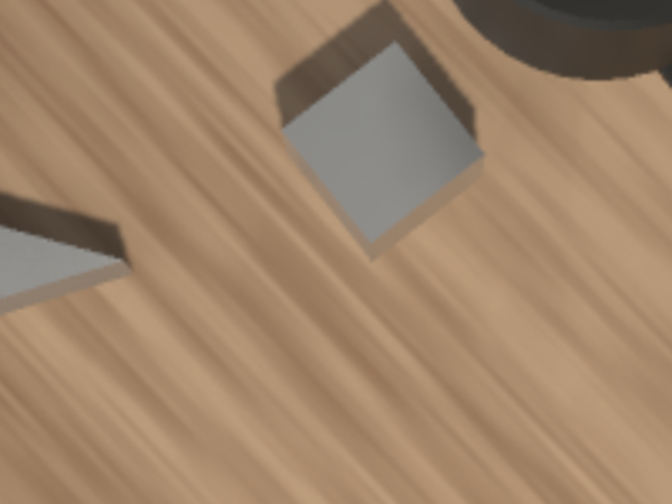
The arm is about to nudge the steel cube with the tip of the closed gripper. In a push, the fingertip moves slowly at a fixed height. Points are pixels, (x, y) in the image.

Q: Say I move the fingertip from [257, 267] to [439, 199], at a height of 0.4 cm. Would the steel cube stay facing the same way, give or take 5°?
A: No
